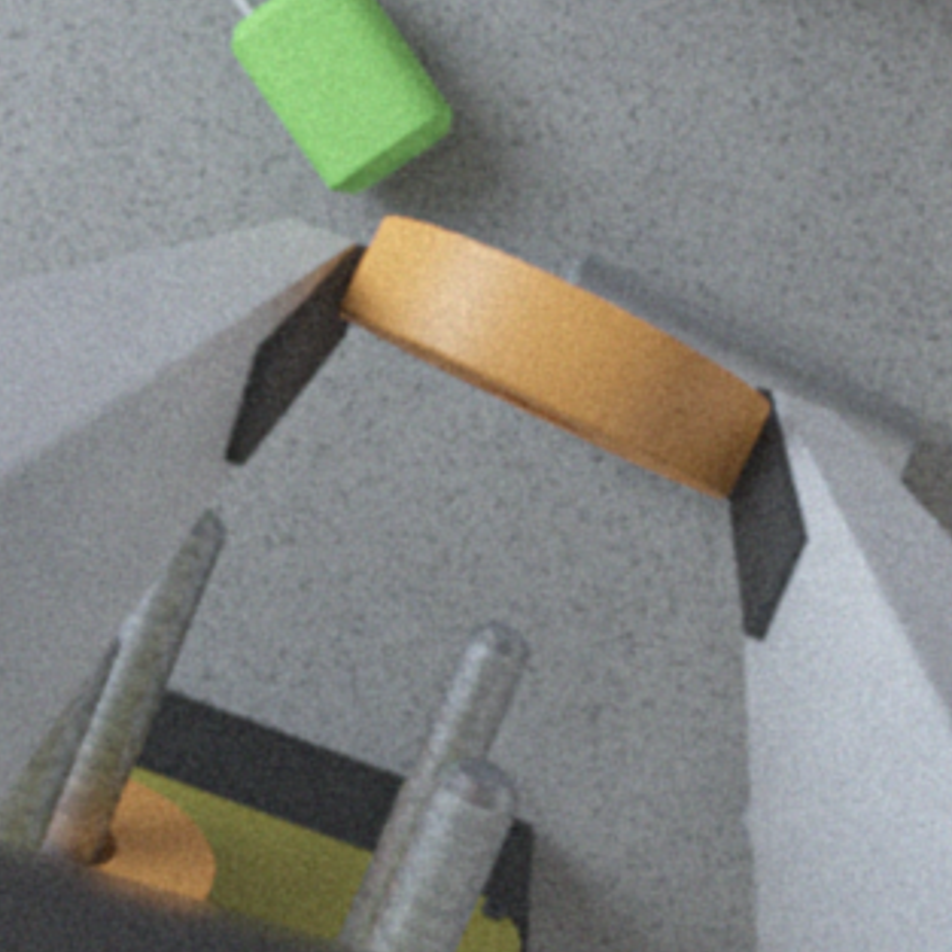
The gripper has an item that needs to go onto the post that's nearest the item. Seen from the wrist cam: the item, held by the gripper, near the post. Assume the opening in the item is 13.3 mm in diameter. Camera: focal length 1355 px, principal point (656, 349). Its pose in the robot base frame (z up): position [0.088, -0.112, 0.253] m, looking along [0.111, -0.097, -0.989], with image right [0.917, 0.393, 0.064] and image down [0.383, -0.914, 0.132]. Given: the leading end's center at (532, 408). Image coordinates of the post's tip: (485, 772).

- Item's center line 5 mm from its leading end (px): (556, 360)
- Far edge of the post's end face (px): (489, 761)
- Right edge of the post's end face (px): (511, 783)
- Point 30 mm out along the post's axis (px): (599, 508)
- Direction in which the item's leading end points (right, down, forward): [-0.43, 0.90, -0.12]
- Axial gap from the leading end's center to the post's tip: 38.3 mm
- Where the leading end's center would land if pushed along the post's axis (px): (379, 771)
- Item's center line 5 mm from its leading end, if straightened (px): (553, 359)

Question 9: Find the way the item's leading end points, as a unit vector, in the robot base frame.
[-0.06, -0.98, 0.21]

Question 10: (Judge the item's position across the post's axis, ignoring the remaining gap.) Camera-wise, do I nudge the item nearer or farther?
farther

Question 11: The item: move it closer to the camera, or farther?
Farther

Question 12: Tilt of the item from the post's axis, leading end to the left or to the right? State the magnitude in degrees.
3° left

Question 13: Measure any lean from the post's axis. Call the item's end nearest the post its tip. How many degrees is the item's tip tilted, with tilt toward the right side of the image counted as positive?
-3°

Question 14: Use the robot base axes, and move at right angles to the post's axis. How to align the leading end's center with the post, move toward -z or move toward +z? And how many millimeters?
7.9 mm -z

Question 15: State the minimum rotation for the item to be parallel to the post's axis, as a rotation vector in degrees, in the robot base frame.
[12, 0, 4]

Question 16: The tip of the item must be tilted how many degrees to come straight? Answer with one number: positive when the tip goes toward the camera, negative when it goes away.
-12°

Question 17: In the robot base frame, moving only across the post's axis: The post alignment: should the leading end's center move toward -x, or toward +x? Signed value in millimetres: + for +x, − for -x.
+10.4
